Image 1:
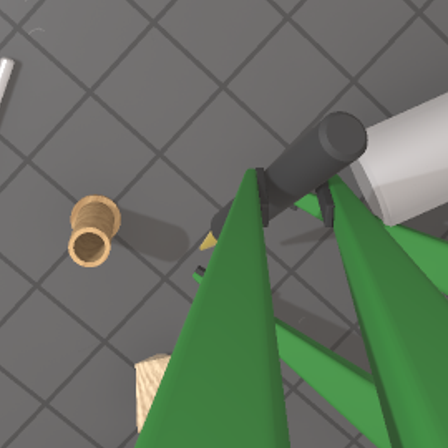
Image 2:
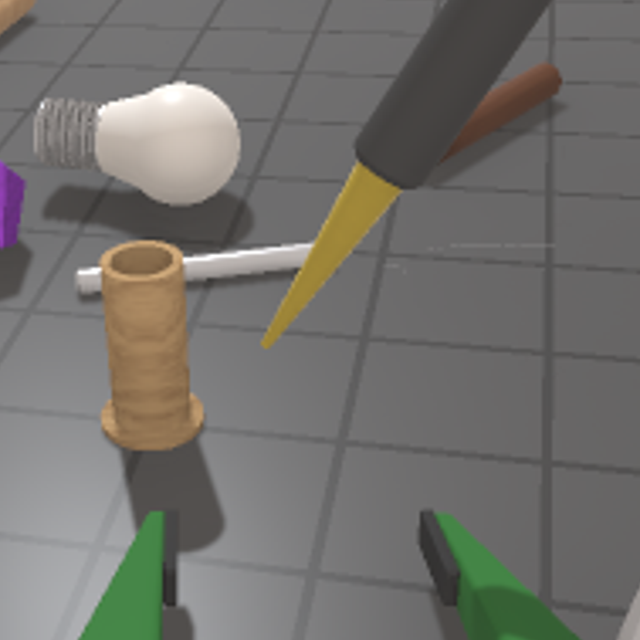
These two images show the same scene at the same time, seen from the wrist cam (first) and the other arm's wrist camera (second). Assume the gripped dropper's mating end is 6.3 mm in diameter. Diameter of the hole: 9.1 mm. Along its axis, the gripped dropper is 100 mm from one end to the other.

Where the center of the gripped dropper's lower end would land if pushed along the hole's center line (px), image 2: [265, 363]
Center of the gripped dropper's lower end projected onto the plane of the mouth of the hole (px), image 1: [201, 245]
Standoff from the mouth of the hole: 2.5 mm
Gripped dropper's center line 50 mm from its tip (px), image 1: [256, 205]
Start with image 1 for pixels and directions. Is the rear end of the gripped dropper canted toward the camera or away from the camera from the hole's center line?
Toward
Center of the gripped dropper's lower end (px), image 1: [201, 248]
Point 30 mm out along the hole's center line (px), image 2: [127, 54]
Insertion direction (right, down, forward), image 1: [-0.06, -0.17, 0.98]
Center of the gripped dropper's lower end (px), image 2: [264, 346]
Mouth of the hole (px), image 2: [141, 260]
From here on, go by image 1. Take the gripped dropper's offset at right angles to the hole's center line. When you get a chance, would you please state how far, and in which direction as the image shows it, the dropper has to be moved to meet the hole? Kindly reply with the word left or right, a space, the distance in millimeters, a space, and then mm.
left 32.2 mm
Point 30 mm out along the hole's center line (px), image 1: [80, 287]
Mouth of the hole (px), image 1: [89, 247]
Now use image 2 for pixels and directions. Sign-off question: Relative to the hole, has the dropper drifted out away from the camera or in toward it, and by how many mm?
In toward the camera, 28.1 mm
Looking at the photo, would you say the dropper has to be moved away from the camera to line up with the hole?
Yes
